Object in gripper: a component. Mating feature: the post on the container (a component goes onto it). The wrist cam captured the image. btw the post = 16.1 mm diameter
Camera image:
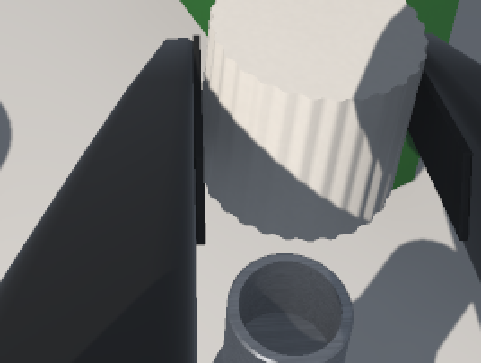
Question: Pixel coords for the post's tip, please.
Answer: (290, 306)
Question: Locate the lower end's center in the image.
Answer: (293, 161)
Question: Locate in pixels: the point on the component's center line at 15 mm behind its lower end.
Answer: (313, 53)
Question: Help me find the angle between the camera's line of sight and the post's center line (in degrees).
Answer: 32 degrees
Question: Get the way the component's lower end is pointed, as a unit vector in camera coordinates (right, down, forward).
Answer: [-0.06, 0.82, 0.57]
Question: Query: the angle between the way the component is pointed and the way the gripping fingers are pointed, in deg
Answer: 70 degrees
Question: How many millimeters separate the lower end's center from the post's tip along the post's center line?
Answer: 32.9 mm
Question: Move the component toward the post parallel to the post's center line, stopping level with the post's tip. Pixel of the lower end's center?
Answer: (271, 328)
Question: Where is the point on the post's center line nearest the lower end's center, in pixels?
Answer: (315, 139)
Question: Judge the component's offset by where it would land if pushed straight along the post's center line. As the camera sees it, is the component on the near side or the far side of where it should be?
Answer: the near side
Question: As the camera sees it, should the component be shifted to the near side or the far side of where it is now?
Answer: the far side
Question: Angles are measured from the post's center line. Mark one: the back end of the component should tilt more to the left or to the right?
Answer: left
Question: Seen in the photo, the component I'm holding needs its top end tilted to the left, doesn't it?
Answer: Yes
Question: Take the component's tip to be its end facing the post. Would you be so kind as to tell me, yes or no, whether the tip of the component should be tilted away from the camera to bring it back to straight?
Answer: Yes
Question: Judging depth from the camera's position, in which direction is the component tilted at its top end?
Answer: Away from the camera's position
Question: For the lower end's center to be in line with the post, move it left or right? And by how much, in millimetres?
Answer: right, 1.9 mm
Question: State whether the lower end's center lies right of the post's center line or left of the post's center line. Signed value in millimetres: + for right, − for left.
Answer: -1.9
